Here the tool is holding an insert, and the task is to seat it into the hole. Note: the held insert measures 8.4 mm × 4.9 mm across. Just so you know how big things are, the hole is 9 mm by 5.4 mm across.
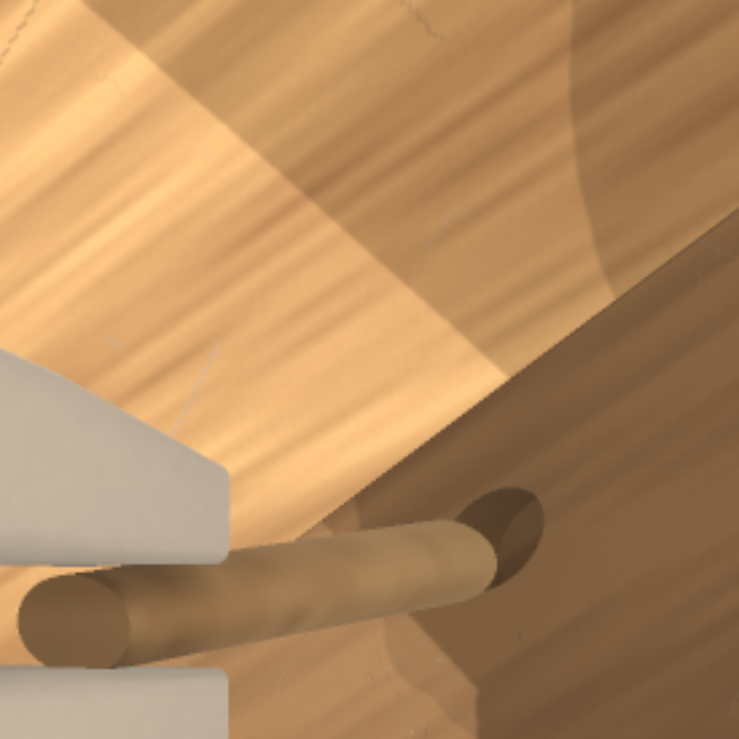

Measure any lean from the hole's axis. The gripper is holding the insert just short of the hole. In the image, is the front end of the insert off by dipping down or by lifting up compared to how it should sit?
up

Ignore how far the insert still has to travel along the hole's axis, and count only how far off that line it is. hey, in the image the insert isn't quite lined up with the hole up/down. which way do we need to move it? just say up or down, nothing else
up

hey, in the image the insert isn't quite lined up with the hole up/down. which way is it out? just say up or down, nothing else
down

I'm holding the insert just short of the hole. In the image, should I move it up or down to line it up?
up

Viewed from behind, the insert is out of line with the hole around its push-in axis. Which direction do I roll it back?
Counterclockwise

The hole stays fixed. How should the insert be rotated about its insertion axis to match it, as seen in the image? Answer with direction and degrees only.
counterclockwise 27 degrees

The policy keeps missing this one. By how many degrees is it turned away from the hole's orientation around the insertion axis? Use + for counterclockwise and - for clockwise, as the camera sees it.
-27°
